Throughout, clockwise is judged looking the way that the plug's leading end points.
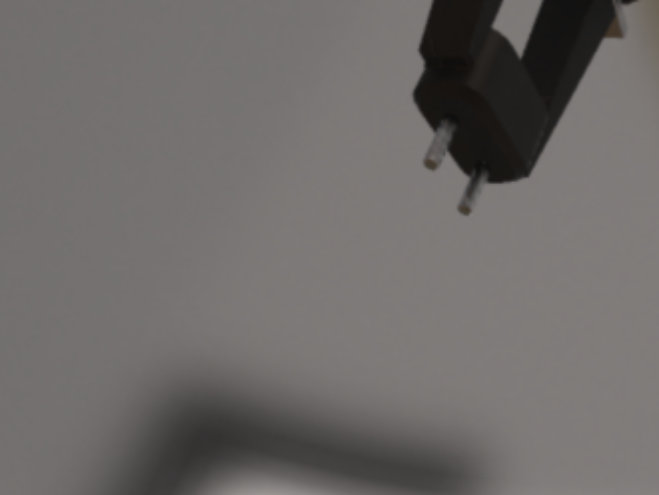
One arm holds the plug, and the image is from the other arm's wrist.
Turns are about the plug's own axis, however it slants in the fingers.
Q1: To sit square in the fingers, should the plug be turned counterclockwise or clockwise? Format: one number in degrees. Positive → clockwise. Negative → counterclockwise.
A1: -6
